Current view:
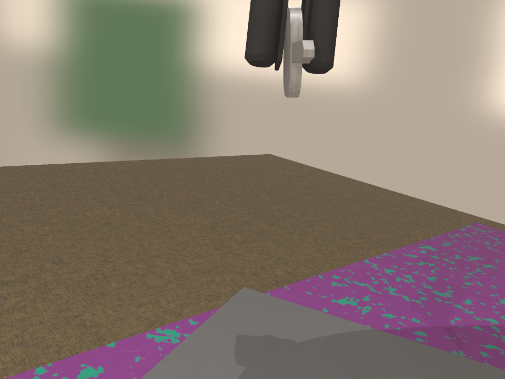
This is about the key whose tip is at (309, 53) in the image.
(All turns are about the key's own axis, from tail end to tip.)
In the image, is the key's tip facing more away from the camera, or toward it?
toward
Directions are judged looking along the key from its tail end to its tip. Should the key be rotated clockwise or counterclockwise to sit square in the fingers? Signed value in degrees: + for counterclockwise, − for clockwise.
7
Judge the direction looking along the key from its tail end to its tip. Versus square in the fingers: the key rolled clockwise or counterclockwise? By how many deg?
clockwise, 7°
